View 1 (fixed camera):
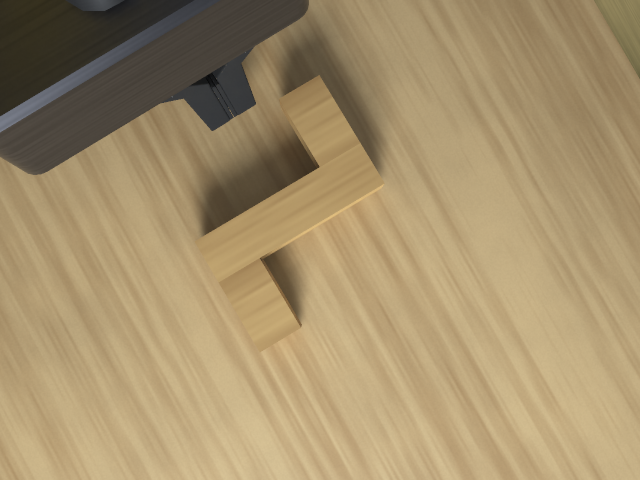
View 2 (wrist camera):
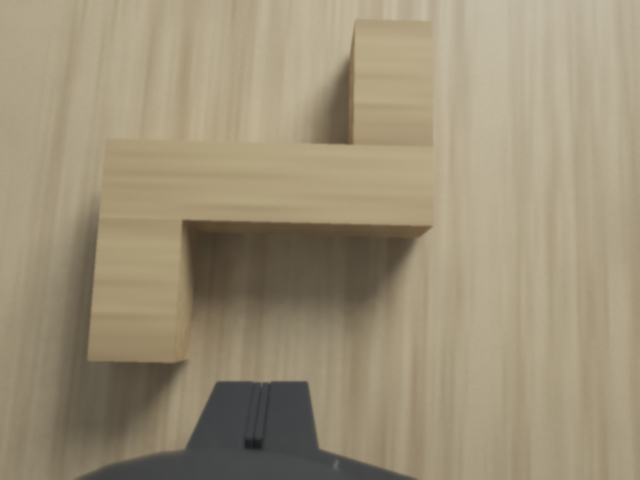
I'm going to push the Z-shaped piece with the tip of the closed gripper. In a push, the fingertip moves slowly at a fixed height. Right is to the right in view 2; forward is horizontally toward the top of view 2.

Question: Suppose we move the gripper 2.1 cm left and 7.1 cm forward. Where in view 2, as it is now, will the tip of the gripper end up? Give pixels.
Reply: [181, 108]

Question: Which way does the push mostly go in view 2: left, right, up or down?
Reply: up

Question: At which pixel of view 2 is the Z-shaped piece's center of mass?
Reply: [271, 190]

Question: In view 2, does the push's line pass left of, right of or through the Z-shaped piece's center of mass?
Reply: Left of it

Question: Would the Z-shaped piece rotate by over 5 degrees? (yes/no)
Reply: yes
